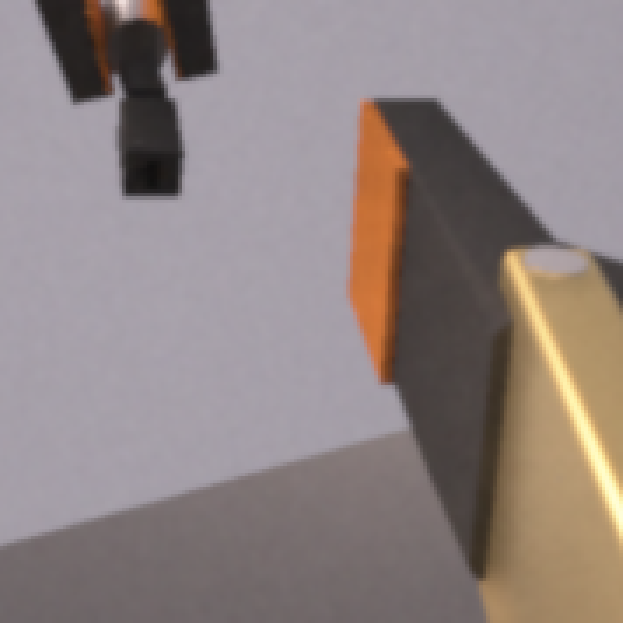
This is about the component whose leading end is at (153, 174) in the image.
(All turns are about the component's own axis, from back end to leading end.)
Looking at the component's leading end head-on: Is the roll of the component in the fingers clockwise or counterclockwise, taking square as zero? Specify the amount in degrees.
Clockwise, 16°

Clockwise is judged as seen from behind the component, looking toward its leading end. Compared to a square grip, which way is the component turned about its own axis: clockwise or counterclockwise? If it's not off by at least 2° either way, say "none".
Counterclockwise

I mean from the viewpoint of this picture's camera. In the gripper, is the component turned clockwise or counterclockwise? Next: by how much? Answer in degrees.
Clockwise, 16°
